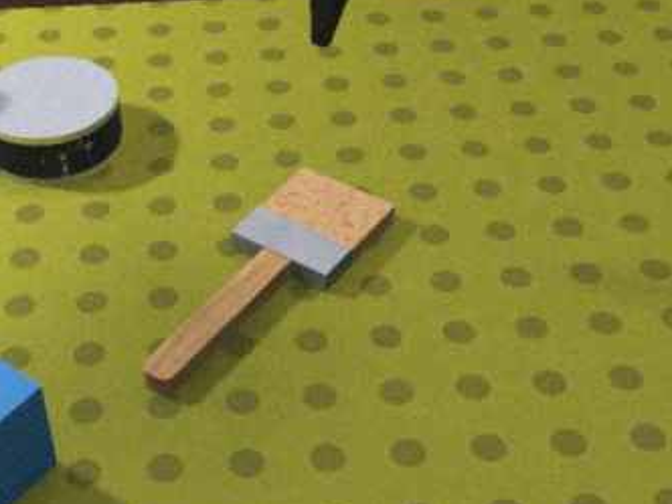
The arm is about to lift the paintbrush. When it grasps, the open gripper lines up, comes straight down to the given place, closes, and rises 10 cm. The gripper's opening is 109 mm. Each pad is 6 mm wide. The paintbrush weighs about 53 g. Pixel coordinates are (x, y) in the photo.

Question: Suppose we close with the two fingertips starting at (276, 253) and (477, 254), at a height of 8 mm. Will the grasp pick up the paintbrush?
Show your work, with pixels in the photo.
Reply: Way in: a finger hits the paintbrush at (266, 245).
Answer: No.
